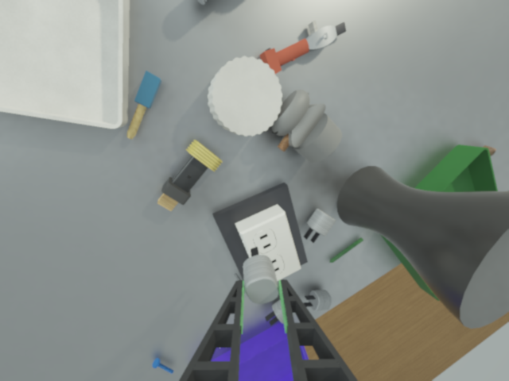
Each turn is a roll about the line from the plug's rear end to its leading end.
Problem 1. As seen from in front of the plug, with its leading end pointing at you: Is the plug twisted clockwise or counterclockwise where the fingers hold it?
Clockwise
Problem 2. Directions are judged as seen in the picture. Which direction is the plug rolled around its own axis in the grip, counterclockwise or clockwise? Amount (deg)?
Counterclockwise, 19 degrees
